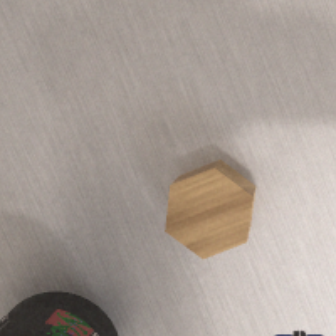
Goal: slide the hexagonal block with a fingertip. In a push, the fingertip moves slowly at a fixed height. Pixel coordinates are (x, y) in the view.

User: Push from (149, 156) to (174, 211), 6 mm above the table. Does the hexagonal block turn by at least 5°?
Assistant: Yes
